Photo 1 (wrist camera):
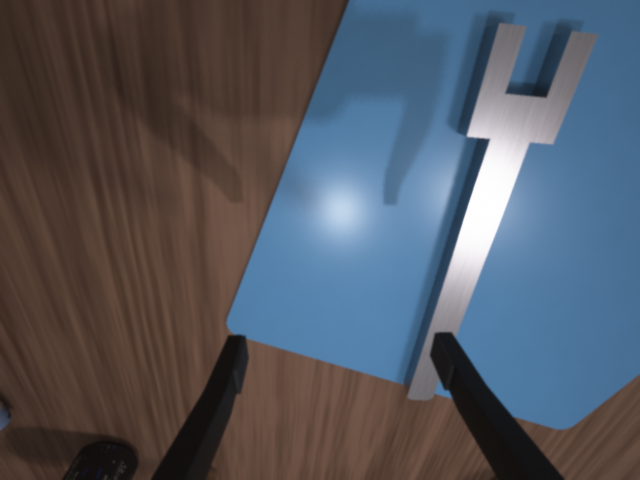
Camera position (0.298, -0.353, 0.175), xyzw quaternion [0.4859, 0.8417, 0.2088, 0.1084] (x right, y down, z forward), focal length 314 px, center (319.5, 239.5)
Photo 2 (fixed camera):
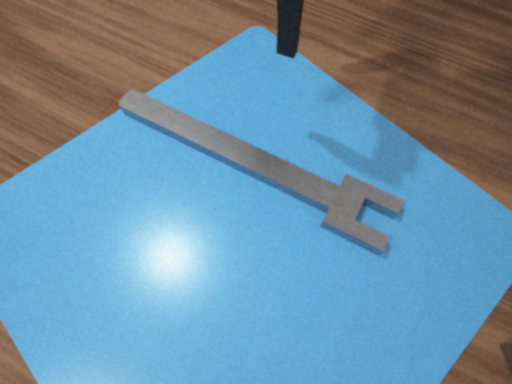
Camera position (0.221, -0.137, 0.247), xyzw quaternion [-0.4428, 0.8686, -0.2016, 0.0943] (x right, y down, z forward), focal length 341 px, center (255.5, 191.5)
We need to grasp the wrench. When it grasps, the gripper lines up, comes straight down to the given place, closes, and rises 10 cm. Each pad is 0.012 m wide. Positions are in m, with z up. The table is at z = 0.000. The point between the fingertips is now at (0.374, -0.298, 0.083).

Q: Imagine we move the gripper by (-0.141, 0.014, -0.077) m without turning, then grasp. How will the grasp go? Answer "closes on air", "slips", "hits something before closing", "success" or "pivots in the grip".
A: pivots in the grip
